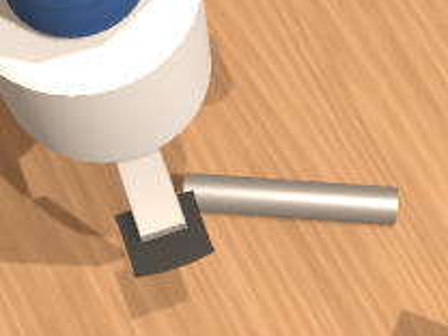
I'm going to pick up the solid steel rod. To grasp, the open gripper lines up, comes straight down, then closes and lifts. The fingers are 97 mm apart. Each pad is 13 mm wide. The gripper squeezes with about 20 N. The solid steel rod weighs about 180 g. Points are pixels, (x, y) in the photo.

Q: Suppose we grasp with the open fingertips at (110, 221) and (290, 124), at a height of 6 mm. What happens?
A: It slips out as the fingers close.
